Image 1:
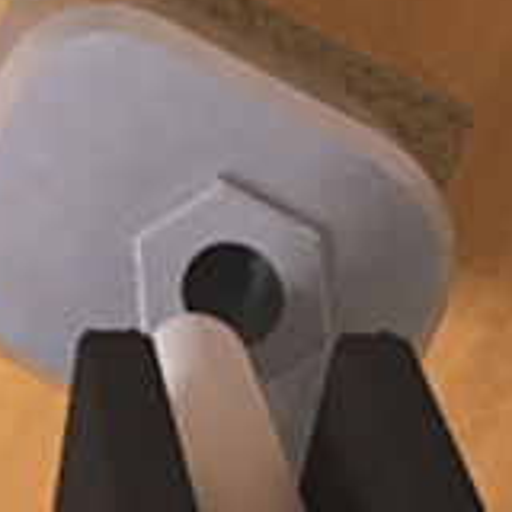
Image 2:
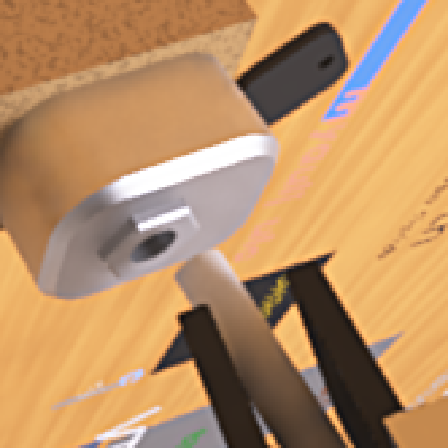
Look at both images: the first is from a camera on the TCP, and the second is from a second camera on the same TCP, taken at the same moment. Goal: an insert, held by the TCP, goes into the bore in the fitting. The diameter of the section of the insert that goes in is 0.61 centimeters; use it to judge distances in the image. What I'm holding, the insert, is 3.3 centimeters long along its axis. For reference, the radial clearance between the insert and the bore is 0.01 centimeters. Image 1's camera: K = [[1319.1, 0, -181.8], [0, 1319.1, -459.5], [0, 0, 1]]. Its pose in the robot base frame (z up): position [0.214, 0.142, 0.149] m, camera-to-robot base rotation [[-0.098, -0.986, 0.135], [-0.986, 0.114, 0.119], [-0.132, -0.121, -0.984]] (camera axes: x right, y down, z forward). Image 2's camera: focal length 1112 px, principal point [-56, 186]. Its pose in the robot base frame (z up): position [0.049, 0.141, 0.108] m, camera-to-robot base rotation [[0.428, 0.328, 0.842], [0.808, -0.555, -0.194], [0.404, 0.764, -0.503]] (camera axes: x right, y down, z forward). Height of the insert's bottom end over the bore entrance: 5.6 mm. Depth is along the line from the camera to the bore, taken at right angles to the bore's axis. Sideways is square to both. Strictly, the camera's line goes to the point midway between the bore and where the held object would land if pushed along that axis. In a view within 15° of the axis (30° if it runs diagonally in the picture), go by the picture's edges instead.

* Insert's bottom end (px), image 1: [197, 368]
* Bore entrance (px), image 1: [232, 294]
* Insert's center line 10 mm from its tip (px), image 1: [226, 466]
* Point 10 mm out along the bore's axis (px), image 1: [263, 372]
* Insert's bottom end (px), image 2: [197, 265]
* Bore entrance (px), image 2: [153, 246]
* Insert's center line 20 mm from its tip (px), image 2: [293, 415]
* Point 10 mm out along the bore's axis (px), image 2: [196, 315]
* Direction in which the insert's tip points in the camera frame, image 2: [-0.39, -0.76, 0.52]
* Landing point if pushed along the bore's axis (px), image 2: [172, 227]
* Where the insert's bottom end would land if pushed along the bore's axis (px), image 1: [183, 324]

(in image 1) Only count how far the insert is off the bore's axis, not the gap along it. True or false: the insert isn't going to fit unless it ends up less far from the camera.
True

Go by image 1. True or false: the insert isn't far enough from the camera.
False
